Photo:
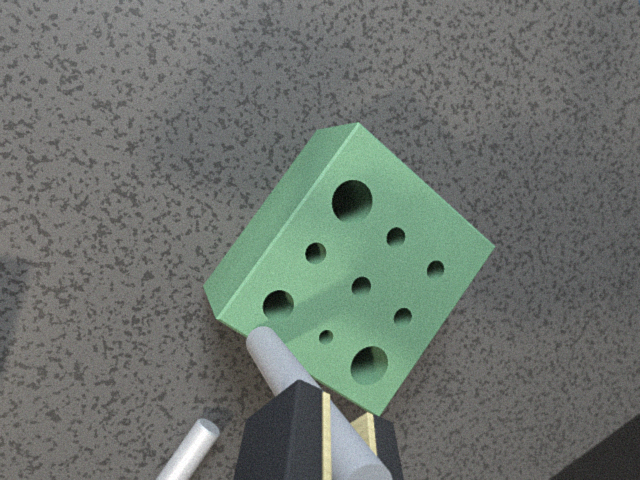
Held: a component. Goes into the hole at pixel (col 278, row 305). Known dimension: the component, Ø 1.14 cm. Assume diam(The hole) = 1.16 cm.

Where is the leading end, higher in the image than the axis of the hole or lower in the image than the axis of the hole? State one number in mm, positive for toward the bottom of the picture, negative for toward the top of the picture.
12.2

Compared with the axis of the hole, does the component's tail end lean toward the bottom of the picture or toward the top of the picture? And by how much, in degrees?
0 degrees

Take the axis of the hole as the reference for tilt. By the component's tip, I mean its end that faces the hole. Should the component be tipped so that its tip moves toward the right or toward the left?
Its tip should move toward the right.

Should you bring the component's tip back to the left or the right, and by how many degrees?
The right, 2°

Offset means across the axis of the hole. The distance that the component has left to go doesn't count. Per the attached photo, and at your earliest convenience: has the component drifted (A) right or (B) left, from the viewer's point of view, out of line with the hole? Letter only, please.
B

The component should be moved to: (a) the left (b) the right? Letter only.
b
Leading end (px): (261, 341)
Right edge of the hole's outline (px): (294, 304)
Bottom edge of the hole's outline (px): (278, 321)
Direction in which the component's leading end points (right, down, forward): [-0.36, -0.15, 0.92]
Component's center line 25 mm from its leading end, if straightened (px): (279, 371)
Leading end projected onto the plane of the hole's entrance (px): (260, 340)
